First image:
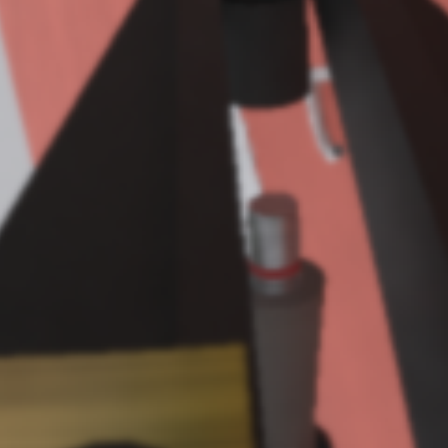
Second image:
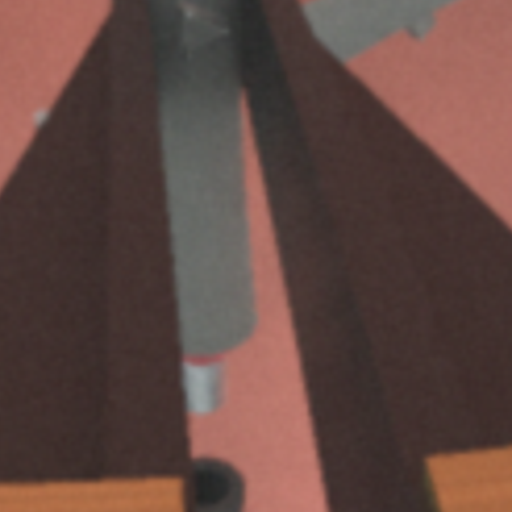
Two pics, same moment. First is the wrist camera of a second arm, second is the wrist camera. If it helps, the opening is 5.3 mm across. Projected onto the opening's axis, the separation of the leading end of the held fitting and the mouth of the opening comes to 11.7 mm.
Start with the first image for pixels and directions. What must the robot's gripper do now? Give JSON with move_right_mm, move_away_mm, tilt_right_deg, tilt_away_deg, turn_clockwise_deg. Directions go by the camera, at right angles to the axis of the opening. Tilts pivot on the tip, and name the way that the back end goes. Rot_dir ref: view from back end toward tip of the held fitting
{"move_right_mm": 0.0, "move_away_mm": 0.0, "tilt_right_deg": 0, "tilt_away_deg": 0, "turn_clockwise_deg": 0}
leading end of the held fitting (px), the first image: [272, 203]
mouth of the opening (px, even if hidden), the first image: [266, 90]
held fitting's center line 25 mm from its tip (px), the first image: [280, 406]
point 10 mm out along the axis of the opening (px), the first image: [271, 187]
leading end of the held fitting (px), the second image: [201, 395]
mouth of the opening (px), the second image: [202, 485]
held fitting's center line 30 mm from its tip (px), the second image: [195, 103]
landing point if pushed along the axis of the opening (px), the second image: [202, 485]
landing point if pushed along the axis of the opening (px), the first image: [266, 90]
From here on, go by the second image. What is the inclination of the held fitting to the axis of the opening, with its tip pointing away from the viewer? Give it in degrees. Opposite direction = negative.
0
